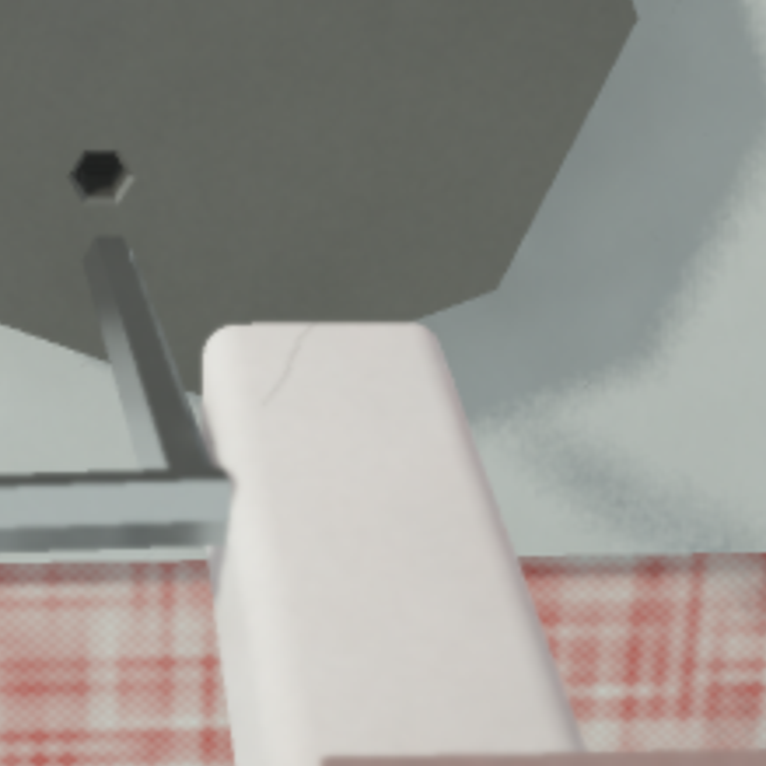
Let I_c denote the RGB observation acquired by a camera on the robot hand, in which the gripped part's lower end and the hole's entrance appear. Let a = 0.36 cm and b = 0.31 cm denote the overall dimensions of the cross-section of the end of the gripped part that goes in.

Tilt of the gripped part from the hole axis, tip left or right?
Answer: Left

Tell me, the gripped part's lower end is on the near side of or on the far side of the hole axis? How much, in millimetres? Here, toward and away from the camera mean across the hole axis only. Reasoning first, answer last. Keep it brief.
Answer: Tip at (109, 258), hole at (101, 177)
Gap along the axis ≈ 15.0 mm
Pushed straight in, it lands at (101, 168)
Its miss has a component of 9.2 px to the near side
Scale that way ≈ 12.72 px/mm
Offset = 9.2 / 12.72 = 0.7 mm
=> Near side, 0.7 mm

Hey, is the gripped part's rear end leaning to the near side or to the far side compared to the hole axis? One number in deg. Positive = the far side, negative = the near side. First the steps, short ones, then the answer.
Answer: If it were straight, the gripped part would be seen about 26° from end-on
It's seen about 15° from end-on
Its rear end leans 26 - 15 = 11° to the near side, so its tip points to the far side
=> -11

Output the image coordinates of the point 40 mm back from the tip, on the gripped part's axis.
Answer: (174, 461)

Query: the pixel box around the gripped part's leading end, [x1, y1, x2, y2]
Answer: [83, 235, 134, 281]

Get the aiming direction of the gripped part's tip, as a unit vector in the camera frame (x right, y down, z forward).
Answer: [-0.07, -0.13, 0.99]

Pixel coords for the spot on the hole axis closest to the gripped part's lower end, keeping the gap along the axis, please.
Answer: (108, 268)

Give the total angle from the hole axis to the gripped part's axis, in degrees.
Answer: 12°
